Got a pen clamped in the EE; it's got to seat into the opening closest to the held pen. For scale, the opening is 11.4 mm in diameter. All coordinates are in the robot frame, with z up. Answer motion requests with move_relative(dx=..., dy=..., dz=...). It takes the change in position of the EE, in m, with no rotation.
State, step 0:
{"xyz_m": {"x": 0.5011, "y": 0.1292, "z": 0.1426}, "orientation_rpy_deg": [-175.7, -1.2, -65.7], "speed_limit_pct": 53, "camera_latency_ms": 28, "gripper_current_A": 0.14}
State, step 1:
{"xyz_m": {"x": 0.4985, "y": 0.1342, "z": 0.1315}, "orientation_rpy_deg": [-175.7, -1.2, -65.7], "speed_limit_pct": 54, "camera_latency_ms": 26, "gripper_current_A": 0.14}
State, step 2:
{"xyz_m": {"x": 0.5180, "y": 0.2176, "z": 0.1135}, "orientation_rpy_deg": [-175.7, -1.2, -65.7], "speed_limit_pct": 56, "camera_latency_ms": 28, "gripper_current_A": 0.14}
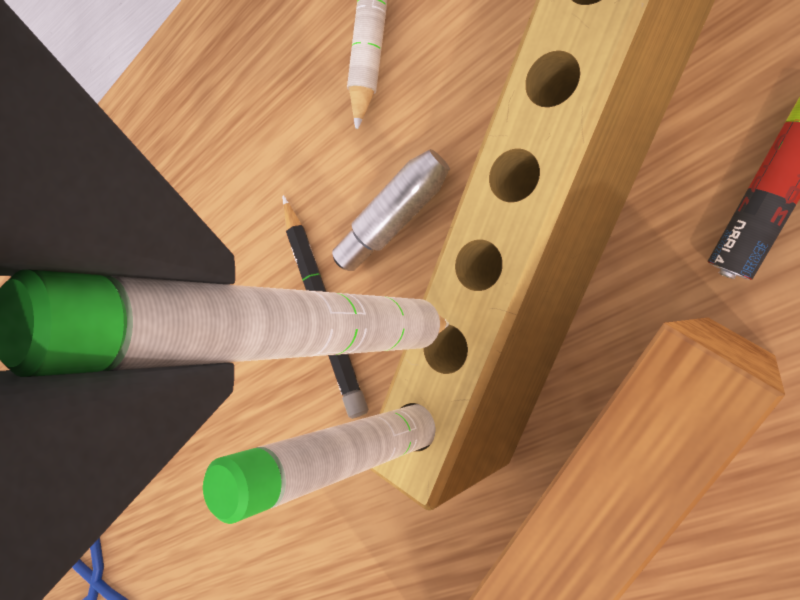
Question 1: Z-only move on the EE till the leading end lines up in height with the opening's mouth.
move_relative(dx=0.0000, dy=0.0000, dz=-0.0020)
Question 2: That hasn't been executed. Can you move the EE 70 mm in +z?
move_relative(dx=0.0000, dy=0.0000, dz=0.0700)
